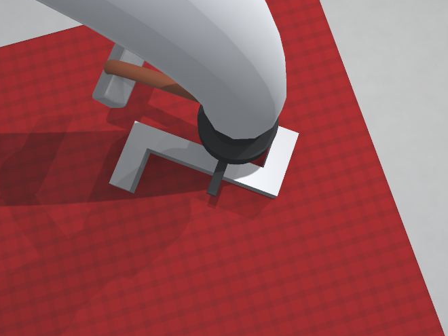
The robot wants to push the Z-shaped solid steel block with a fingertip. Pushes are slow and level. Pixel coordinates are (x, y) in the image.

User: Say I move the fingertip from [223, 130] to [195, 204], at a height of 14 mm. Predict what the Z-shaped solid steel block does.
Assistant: It slides, and turns clockwise by about 20° (seen from above).
